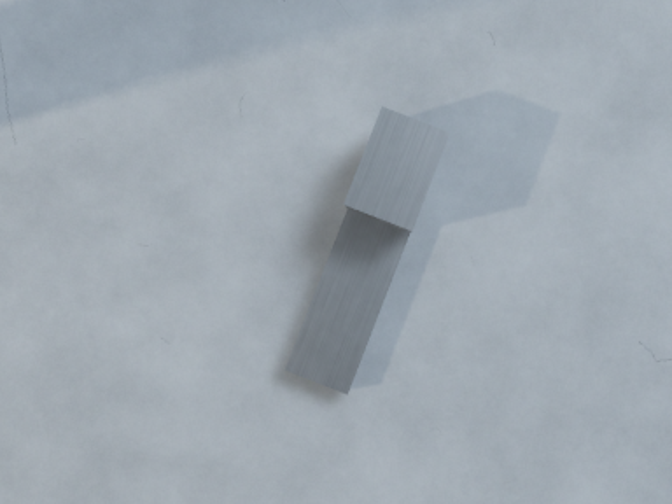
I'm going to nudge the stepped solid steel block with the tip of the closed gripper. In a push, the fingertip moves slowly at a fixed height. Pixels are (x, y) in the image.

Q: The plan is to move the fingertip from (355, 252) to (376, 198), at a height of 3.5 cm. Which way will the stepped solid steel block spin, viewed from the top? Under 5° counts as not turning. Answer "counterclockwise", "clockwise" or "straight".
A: straight
